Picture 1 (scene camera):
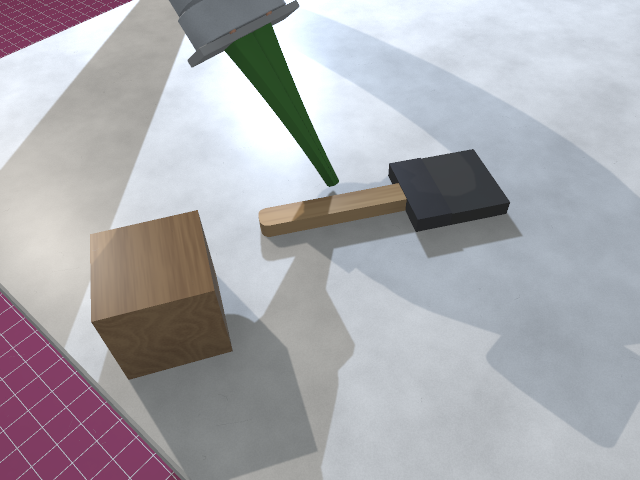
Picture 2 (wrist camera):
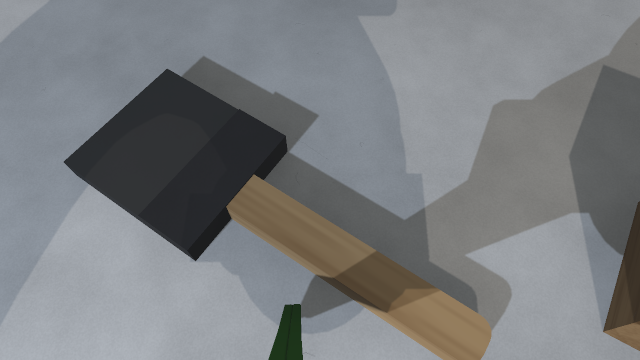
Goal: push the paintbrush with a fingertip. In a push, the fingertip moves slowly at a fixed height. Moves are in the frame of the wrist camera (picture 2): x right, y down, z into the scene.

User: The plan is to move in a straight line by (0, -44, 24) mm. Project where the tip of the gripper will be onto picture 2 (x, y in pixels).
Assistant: (297, 194)

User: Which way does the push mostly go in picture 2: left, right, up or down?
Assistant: up

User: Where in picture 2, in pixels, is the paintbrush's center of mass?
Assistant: (234, 191)

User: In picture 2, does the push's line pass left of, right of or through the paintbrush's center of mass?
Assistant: Right of it

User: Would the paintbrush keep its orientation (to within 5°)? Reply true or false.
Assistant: false

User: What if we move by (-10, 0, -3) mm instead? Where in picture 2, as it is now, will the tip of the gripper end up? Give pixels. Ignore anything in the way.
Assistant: (264, 317)

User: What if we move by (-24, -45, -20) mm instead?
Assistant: (216, 193)

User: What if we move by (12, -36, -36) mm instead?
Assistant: (328, 226)
